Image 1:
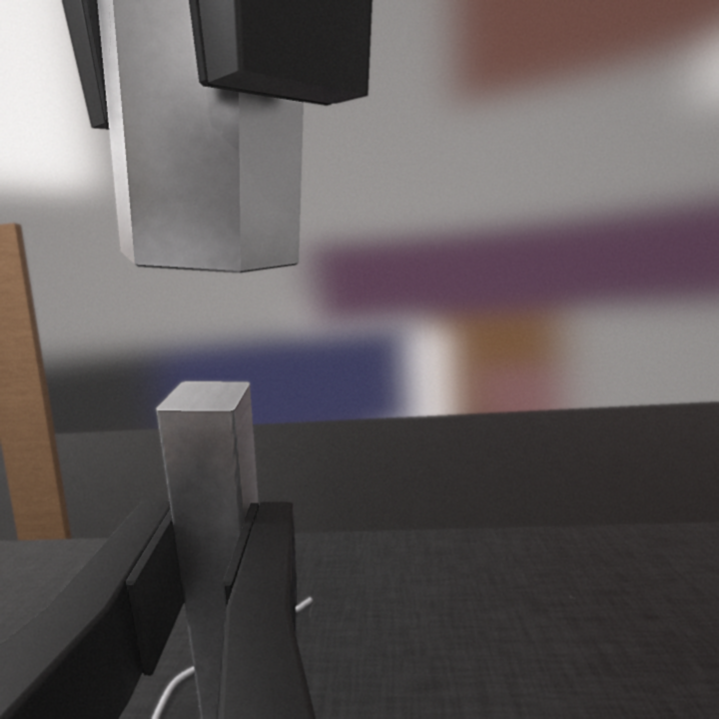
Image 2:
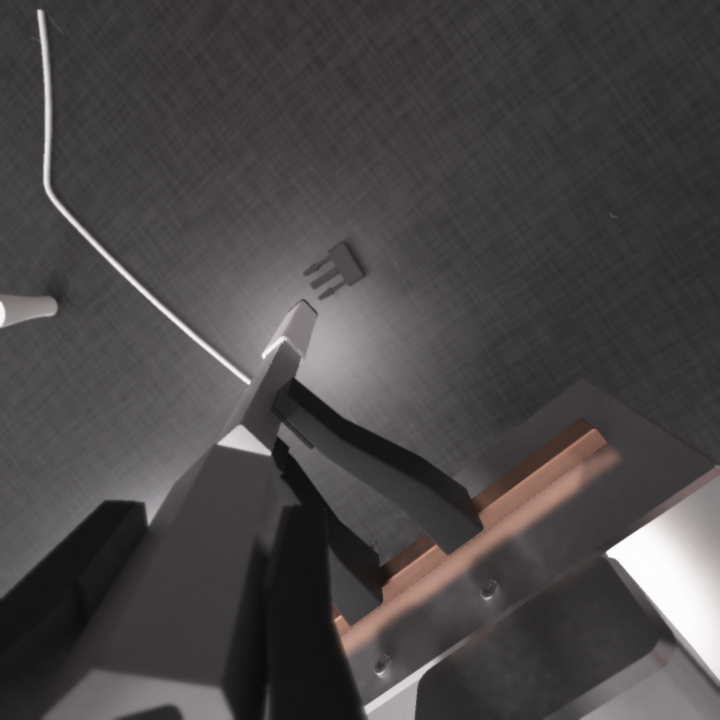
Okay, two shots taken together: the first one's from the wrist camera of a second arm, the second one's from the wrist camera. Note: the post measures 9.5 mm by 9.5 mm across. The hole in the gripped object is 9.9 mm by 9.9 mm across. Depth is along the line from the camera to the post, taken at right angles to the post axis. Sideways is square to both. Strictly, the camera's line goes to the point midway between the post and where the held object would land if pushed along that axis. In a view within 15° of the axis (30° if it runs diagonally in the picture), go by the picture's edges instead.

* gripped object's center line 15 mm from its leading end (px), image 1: (206, 114)
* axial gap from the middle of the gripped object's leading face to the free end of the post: 17.3 mm
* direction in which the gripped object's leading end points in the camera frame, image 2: [-0.07, -0.25, 0.97]
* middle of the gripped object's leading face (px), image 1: (210, 259)

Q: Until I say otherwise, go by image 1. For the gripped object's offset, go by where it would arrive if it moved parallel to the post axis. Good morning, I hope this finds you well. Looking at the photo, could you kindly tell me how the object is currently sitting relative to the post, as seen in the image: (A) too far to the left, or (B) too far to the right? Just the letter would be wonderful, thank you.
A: B
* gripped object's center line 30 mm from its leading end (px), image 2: (184, 632)
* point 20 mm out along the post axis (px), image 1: (189, 234)
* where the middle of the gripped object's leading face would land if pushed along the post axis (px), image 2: (252, 448)
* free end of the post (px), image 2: (240, 452)
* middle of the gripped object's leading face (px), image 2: (233, 493)

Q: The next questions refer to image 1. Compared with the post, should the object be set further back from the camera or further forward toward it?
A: Further back
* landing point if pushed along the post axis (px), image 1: (223, 397)
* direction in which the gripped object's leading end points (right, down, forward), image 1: [-0.07, 0.94, 0.32]

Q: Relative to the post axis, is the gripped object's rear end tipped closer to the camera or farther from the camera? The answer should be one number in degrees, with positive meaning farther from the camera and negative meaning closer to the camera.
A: -1

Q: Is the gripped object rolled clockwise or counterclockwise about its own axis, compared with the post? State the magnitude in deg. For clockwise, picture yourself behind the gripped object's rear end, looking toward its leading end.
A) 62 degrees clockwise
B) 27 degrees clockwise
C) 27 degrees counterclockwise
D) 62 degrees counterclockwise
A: B
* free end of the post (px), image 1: (206, 395)

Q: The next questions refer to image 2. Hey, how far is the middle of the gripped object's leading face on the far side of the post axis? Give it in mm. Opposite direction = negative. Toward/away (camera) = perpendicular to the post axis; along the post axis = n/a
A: -1.9

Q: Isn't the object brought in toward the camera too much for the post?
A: Yes
